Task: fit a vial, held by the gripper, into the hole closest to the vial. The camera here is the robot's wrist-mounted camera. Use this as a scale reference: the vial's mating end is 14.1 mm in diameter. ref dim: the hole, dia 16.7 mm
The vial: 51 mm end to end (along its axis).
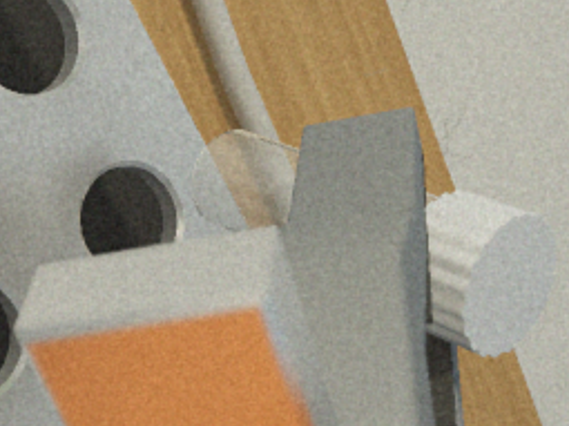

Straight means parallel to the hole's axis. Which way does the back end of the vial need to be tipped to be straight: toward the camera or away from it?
The back end needs to be tipped toward the camera.

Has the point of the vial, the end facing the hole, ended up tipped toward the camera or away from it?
Toward the camera

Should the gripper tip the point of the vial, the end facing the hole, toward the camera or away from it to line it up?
Away from it

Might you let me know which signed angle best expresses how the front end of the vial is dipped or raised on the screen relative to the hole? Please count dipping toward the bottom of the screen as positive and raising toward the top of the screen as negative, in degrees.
-18°

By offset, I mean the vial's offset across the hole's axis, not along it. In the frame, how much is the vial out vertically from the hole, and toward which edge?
5.3 mm, toward the top edge

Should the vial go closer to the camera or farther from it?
Closer

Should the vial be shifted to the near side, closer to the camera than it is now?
Yes

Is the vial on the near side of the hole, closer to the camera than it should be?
No
